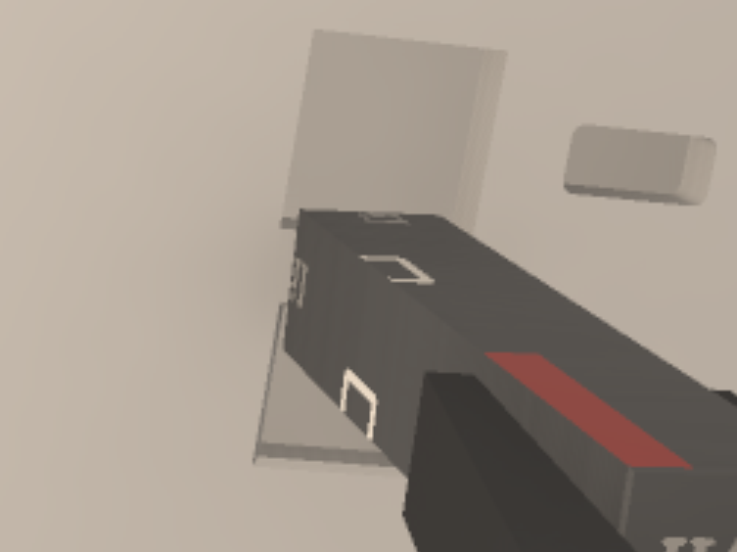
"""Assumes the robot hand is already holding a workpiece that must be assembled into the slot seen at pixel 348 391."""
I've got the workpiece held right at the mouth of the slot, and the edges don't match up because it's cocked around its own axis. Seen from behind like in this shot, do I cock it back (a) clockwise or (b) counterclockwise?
a
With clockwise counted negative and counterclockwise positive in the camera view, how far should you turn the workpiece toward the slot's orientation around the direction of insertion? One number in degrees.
-3°
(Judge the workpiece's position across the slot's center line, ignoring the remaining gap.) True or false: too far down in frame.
False
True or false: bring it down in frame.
True
